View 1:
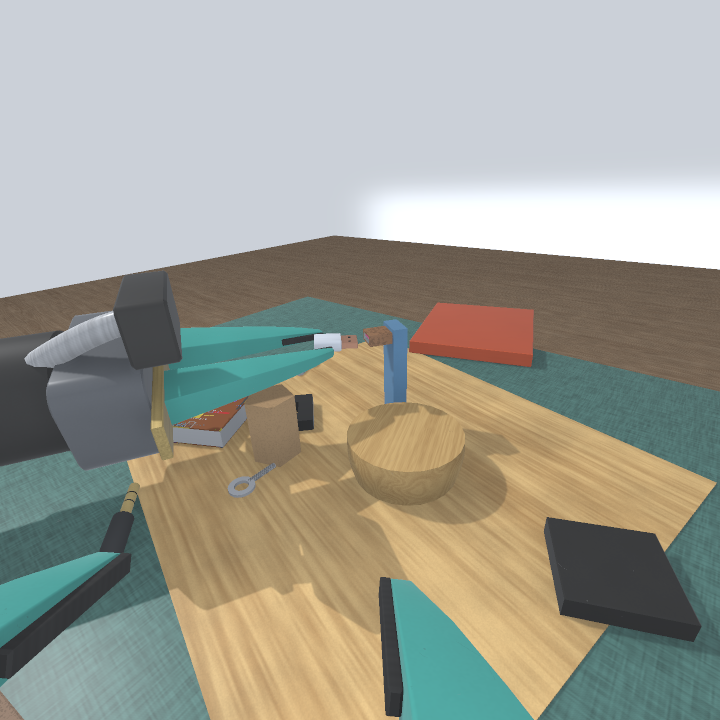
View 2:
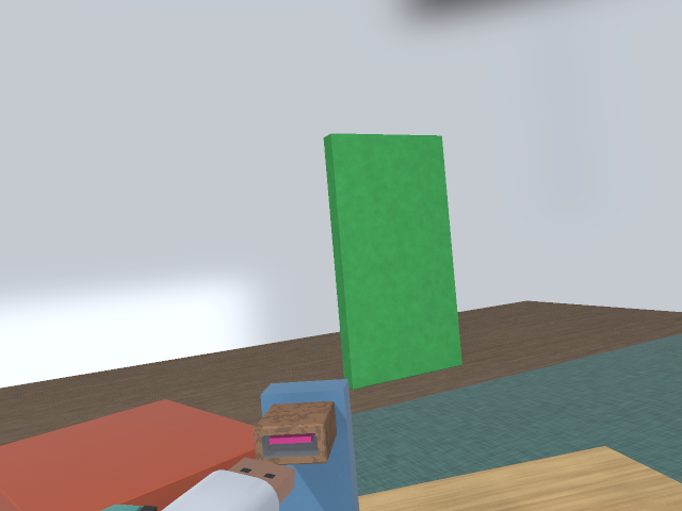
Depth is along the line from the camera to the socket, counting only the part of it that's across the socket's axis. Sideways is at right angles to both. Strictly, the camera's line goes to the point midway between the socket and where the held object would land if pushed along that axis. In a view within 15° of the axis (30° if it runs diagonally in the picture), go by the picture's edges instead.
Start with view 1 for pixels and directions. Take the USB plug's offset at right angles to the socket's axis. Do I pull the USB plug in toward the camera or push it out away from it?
Pull it in toward the camera, 4 mm.
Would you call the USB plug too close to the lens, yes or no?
No
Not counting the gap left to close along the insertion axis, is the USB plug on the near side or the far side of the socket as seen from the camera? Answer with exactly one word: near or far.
far
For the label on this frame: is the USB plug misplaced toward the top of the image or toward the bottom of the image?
Bottom
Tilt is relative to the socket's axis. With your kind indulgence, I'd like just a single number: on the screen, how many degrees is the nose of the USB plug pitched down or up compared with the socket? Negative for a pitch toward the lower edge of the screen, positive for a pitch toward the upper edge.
-6°
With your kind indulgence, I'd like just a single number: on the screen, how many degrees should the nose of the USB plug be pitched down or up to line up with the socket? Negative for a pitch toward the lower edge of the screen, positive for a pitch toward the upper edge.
+6°
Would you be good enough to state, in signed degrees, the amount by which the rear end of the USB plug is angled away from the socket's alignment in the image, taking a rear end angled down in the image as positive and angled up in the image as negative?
-6°
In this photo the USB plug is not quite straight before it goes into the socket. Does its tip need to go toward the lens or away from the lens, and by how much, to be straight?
Away from the lens, 9°
